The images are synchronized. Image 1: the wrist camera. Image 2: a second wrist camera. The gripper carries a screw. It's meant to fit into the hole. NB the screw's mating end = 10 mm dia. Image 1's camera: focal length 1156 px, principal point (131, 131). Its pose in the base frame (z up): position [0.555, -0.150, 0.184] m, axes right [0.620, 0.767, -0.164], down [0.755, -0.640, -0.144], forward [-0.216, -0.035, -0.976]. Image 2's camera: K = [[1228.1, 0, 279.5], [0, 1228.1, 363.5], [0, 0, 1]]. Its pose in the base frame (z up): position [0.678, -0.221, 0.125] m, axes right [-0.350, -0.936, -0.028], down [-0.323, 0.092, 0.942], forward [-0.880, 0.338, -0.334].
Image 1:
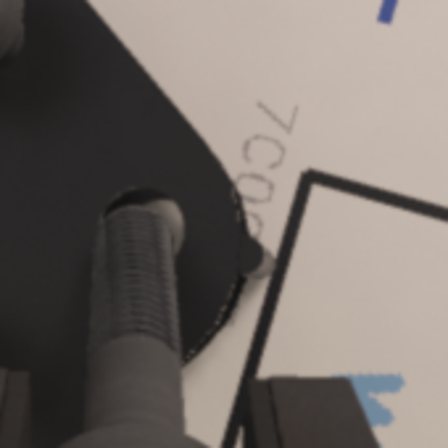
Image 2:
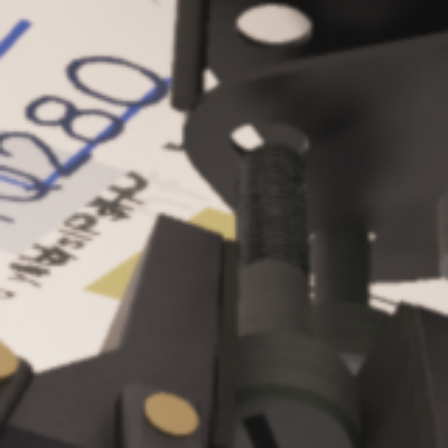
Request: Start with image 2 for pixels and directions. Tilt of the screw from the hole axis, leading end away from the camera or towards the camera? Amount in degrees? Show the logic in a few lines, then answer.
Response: If it were straight, the screw would be seen about 62° from end-on
It's seen about 30° from end-on
Its back end leans 62 - 30 = 32° towards the camera, so its leading end points away from the camera
Answer: Away, 32°

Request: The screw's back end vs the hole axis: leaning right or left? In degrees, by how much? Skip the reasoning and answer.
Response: Right, 1°

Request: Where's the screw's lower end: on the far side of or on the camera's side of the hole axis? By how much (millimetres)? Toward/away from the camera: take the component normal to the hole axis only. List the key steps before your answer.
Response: Leading end at (271, 171), hole at (269, 142)
Gap along the axis ≈ 5.4 mm
Pushed straight in, it lands at (272, 137)
Its miss has a component of 5.2 px towards the camera
Scale that way ≈ 3.52 px/mm
Offset = 5.2 / 3.52 = 1.5 mm
Answer: Camera's side, 1.5 mm
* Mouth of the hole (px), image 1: (140, 229)
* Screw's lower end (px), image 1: (134, 239)
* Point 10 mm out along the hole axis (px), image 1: (127, 224)
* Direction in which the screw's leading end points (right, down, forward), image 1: [0.00, -0.38, 0.92]
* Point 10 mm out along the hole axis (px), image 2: (267, 205)
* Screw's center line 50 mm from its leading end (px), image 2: (271, 398)
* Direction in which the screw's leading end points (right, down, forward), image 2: [-0.01, -0.62, 0.78]
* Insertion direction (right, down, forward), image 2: [0.03, -0.94, 0.33]
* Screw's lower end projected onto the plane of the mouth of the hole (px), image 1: (141, 241)

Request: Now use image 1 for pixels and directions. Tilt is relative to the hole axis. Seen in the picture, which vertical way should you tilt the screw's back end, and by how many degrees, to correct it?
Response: Up, 31°

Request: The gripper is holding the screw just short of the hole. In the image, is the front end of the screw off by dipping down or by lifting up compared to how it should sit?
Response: up
